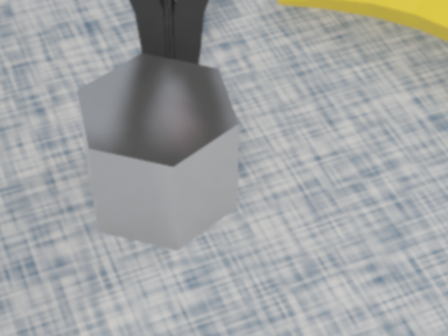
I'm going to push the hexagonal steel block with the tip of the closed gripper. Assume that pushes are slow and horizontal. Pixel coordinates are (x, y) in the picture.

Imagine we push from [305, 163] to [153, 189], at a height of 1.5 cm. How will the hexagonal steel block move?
It slides, and turns clockwise by about 40° (seen from above).
